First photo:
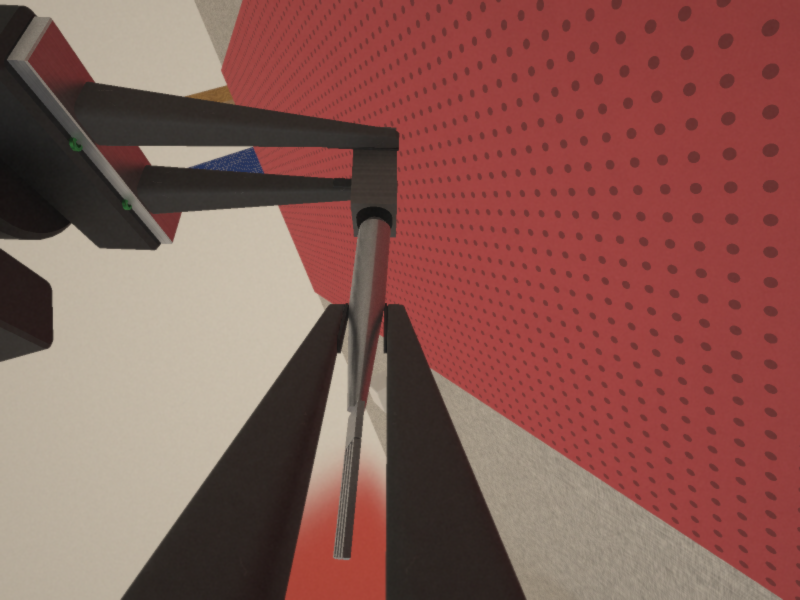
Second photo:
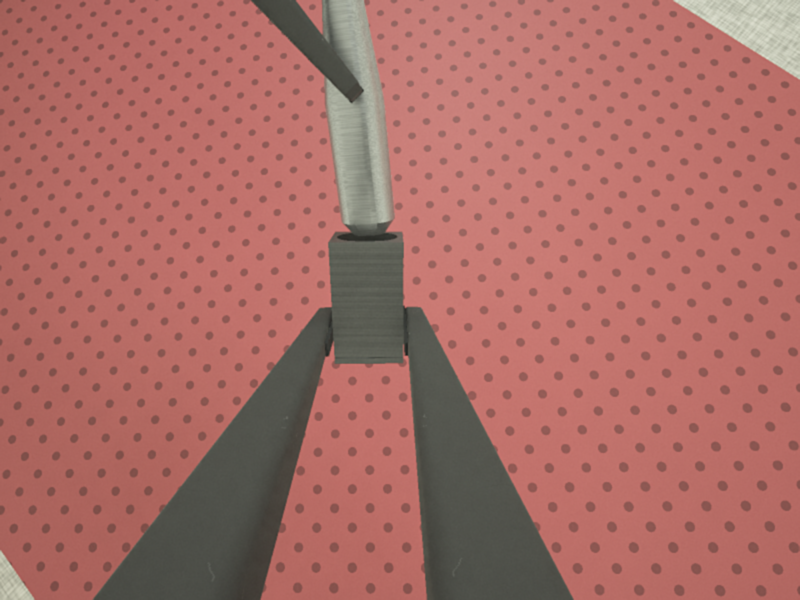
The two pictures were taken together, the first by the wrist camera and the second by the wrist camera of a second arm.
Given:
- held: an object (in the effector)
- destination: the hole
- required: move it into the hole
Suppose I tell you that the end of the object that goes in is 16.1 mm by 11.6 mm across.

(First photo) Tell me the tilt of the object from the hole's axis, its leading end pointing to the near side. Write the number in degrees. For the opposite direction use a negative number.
-5
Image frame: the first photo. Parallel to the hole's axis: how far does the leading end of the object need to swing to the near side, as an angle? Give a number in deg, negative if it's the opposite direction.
5
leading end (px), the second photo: [369, 232]
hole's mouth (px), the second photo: [367, 236]
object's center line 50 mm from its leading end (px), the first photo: [362, 343]
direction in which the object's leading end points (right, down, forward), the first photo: [0.05, -0.85, 0.52]
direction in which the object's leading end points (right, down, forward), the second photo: [0.09, 0.92, 0.39]
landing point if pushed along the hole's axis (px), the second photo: [369, 236]
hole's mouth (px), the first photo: [374, 221]
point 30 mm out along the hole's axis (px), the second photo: [364, 129]
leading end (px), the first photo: [374, 225]
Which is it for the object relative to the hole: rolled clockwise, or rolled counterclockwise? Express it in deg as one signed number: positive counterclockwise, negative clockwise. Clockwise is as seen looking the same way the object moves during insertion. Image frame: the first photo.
-12
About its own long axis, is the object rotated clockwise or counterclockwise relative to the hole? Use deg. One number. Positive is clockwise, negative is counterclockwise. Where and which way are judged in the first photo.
12
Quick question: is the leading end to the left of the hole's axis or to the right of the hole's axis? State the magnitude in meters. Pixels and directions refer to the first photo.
0.000 m
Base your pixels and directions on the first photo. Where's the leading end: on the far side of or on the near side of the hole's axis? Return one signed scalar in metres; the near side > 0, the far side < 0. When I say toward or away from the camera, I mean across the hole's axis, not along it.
-0.001
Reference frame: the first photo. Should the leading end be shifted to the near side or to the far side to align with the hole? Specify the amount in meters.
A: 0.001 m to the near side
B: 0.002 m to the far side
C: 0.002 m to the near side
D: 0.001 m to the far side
A
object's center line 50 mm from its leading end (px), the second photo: [347, 40]
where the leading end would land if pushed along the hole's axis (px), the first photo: [374, 222]
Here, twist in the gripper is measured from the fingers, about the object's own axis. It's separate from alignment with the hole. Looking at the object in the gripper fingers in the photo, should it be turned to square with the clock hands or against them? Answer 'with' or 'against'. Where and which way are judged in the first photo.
against
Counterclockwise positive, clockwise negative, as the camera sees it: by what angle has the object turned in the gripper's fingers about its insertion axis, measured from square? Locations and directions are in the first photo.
-13°
